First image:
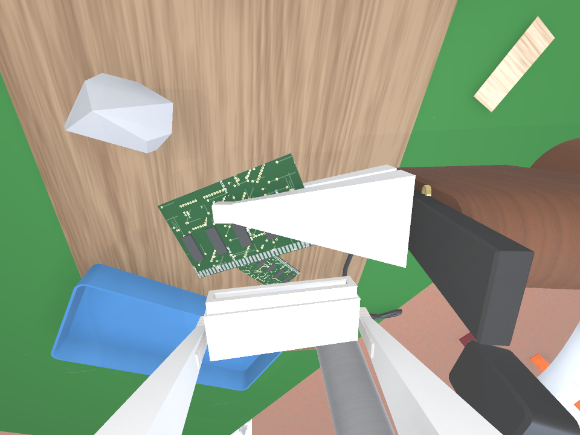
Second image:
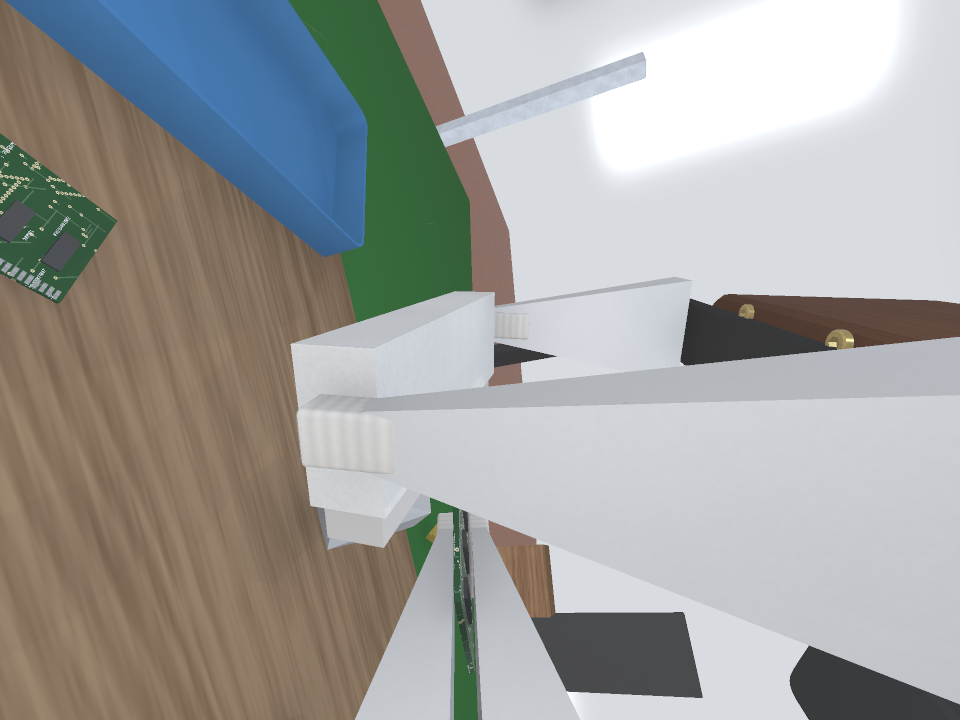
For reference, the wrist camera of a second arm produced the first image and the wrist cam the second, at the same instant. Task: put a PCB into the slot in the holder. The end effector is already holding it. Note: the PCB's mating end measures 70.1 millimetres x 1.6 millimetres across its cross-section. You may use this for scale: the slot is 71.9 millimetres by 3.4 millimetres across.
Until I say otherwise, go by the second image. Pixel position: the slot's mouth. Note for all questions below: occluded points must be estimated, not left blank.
(434, 441)
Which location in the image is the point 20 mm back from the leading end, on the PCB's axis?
(461, 519)
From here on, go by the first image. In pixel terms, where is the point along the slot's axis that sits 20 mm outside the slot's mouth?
(281, 254)
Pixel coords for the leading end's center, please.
(258, 260)
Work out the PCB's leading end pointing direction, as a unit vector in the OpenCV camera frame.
[0.37, 0.88, 0.30]
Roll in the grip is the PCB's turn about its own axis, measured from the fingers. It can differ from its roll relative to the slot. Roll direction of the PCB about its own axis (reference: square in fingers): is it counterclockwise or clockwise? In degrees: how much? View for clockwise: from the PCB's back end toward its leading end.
clockwise, 1°
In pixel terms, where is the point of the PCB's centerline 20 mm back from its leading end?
(241, 226)
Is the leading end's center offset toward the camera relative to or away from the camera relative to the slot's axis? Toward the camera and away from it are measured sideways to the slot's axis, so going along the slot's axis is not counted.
toward
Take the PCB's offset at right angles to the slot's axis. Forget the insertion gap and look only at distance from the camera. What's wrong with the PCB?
Too close to the camera.
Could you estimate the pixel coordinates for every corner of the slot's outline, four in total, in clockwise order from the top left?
(215, 293), (345, 279), (348, 282), (214, 297)
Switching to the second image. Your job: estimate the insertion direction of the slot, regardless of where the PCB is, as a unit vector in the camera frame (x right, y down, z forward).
[0.00, -0.97, -0.26]
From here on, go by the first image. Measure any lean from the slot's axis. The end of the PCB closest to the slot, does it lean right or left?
It leans right.
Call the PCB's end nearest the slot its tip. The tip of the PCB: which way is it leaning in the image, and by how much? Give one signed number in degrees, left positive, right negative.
-20°
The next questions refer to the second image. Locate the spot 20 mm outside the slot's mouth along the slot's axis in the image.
(436, 507)
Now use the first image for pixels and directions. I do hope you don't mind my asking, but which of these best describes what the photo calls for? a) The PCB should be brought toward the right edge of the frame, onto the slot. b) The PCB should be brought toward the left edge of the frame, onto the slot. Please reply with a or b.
a
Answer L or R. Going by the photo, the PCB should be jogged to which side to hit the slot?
R
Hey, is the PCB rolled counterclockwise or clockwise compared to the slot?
clockwise
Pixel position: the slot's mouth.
(283, 288)
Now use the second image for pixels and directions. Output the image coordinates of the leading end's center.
(455, 479)
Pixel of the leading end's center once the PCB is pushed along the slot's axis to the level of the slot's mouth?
(454, 423)
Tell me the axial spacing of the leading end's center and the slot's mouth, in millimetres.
18.3 mm
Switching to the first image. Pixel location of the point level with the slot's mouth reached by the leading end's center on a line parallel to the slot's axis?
(260, 292)
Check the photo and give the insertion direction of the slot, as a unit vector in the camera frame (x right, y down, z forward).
[0.03, 0.96, 0.29]
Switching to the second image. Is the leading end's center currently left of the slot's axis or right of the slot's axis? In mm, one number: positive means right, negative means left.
5.5
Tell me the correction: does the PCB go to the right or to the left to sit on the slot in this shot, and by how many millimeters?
To the left, 5.5 millimeters
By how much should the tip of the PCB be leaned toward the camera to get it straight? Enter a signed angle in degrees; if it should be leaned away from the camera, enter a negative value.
-19°
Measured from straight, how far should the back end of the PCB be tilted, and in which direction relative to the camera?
19°, toward the camera
